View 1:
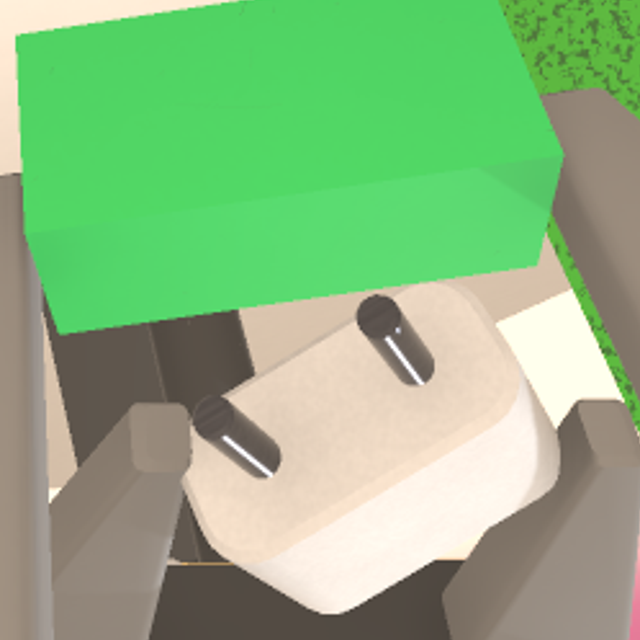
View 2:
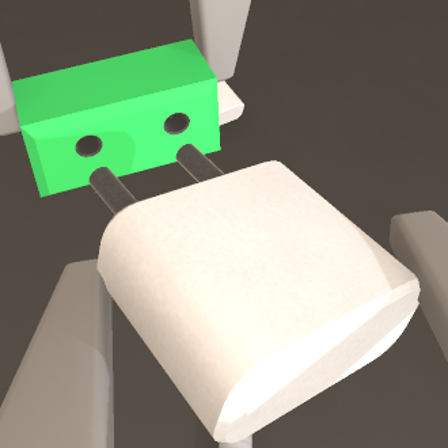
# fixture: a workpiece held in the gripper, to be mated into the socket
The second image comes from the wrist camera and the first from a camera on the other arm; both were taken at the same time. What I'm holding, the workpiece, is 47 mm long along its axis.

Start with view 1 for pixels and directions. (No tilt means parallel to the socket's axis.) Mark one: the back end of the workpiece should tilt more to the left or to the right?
left
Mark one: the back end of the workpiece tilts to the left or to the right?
right
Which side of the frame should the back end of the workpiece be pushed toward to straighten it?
Left
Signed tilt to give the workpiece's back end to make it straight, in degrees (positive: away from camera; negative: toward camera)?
-6.7°
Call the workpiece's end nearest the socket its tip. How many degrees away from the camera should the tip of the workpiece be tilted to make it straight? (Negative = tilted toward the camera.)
6.7°
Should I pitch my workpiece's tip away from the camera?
Yes.
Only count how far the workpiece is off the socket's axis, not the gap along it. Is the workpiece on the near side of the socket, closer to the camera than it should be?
Yes
